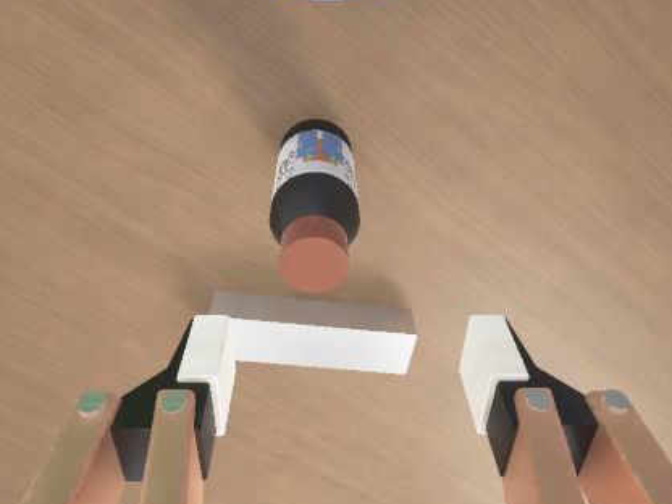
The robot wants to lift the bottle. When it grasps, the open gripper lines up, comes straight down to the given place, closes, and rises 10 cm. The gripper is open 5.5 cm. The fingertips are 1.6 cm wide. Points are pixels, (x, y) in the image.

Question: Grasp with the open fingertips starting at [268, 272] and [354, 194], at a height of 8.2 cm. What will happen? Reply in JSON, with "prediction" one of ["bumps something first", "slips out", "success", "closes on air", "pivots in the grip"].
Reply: {"prediction": "success"}
